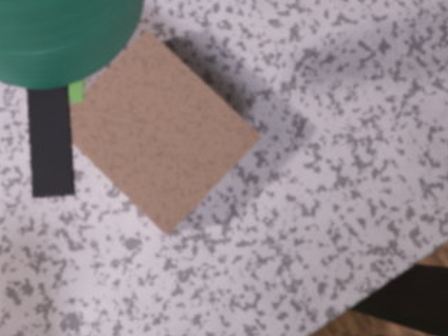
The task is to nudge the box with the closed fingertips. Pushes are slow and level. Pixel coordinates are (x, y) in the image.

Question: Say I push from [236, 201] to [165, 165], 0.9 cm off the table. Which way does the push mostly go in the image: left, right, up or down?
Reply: left

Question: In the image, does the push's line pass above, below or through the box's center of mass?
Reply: Below it

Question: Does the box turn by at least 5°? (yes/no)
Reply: yes
